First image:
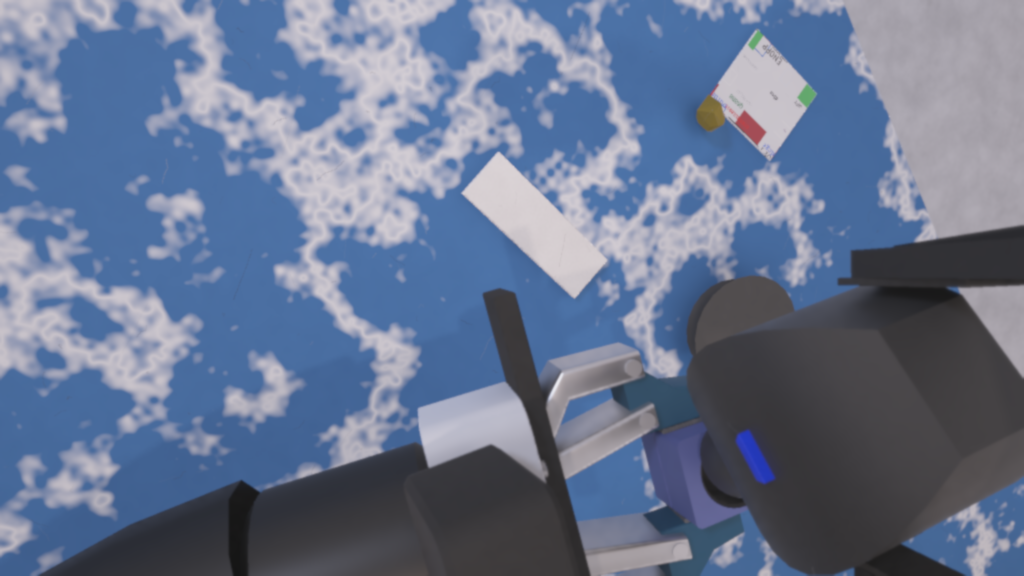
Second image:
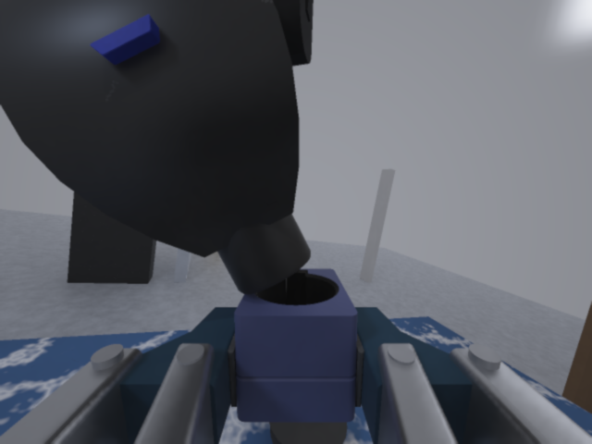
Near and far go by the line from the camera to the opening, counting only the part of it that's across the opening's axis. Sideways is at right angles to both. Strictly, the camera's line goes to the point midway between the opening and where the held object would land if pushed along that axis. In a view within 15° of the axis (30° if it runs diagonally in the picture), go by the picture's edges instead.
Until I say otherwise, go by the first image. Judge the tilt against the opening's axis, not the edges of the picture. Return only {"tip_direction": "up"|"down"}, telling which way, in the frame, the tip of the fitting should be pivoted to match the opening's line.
{"tip_direction": "up"}

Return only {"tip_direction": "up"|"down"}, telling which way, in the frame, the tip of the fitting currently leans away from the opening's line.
{"tip_direction": "down"}

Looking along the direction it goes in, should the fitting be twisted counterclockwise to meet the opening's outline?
No.

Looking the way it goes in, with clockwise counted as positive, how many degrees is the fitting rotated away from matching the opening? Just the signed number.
-2

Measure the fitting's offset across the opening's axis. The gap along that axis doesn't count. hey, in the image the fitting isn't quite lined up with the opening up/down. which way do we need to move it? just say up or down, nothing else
down

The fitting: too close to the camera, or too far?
Too close

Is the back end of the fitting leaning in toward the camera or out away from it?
toward
